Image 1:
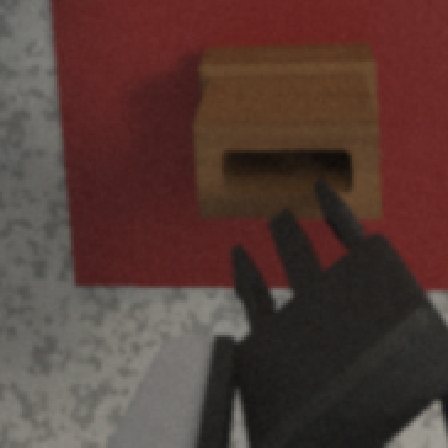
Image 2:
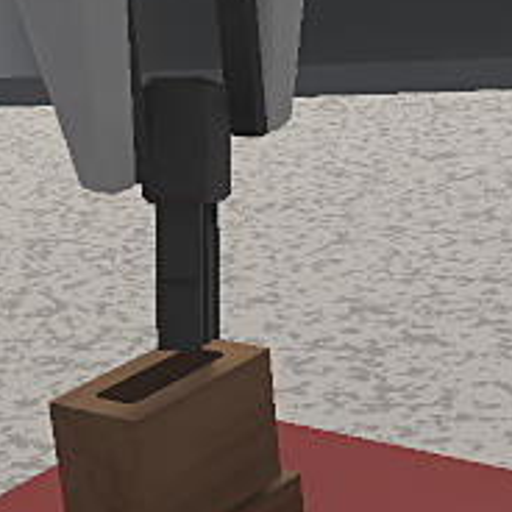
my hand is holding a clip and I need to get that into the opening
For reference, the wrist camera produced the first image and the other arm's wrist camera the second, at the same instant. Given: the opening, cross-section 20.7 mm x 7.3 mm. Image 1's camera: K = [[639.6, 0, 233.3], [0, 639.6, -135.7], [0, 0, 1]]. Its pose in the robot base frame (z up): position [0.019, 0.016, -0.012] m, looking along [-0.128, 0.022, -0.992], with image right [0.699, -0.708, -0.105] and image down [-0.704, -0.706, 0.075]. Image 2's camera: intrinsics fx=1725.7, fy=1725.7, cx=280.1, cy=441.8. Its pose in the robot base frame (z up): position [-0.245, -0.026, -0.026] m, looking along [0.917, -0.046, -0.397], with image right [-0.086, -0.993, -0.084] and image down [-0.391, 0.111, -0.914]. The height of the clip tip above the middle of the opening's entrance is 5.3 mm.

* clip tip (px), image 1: (287, 228)
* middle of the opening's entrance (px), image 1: (286, 171)
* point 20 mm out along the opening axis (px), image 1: (283, 258)
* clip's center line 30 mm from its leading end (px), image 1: (350, 381)
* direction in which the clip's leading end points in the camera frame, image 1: [-0.14, 0.03, 0.99]
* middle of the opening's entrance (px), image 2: (161, 374)
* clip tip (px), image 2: (189, 344)
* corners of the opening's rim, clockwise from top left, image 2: (91, 396), (188, 345), (228, 353), (132, 405)
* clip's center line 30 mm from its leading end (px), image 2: (187, 116)
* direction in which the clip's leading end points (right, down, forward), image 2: [0.00, 0.99, 0.15]
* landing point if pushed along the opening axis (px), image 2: (193, 381)
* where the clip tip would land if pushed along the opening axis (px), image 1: (287, 207)

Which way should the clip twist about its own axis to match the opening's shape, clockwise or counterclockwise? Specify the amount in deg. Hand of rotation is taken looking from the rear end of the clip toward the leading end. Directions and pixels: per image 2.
clockwise, 31°

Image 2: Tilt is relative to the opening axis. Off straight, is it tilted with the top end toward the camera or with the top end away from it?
Top away

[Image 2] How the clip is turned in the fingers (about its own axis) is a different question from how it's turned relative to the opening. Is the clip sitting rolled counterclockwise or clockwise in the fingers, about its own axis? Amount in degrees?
counterclockwise, 32°

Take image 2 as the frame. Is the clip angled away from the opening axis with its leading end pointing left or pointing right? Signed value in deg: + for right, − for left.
-6

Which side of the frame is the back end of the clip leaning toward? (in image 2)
Right

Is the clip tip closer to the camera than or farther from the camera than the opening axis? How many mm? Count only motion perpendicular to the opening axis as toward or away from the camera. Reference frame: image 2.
closer, 4 mm

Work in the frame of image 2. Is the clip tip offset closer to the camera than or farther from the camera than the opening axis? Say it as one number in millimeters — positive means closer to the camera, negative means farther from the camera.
+4
